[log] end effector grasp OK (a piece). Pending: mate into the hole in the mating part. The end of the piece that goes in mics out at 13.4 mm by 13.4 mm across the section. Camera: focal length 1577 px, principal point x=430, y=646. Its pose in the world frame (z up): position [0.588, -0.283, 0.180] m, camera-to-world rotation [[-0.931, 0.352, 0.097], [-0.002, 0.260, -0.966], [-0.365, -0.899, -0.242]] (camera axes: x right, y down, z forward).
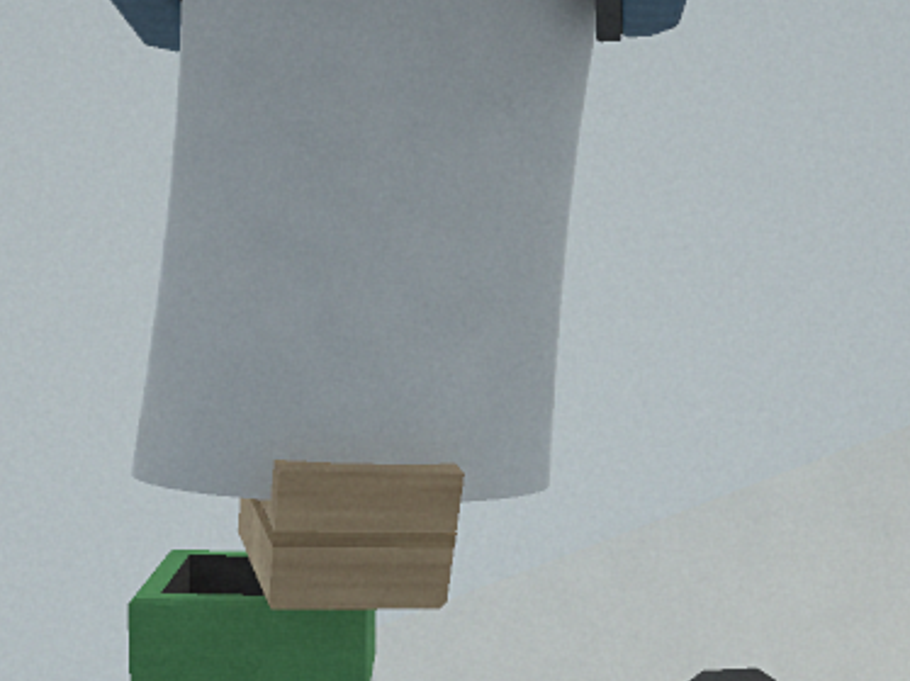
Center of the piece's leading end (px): x=338, y=573
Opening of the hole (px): x=260, y=574
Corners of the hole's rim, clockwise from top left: x=189, y=554, x=351, y=558, x=340, y=597, x=160, y=593
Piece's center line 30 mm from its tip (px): x=379, y=171
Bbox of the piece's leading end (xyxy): [242, 540, 440, 609]
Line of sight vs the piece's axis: 67°
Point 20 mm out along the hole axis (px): x=259, y=321
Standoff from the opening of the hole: 1.7 mm
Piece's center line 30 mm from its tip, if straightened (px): x=341, y=163
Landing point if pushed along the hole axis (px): x=338, y=595
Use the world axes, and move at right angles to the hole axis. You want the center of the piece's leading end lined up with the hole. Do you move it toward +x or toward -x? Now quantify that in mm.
+x, 6.0 mm
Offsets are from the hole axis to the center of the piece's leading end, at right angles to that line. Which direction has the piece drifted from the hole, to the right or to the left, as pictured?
It has drifted to the right.
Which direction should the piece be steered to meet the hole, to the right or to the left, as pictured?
It should be steered to the left.
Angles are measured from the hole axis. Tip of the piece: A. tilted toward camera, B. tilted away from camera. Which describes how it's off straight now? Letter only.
B
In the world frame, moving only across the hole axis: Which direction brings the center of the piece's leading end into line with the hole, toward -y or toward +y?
-y
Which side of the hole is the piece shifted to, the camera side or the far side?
The camera side, 6.7 mm.
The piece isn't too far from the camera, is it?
No, it isn't.
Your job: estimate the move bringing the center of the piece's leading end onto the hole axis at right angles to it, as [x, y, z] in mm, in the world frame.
[6.0, -6.2, 2.6]
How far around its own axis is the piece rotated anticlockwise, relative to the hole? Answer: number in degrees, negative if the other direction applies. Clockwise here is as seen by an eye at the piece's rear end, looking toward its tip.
17
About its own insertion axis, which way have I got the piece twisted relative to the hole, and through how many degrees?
Counterclockwise, through 17 degrees.
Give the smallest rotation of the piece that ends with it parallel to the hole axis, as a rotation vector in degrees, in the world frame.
[9, 6, 4]
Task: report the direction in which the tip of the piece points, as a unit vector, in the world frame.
[0.47, -0.18, -0.86]
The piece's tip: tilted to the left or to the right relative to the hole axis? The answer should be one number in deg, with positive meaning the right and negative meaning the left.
-5
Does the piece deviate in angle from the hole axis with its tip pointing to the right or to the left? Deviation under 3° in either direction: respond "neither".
Left
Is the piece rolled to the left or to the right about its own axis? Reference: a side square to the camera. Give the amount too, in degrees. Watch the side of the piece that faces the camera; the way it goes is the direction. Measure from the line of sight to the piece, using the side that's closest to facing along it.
Right, 15°
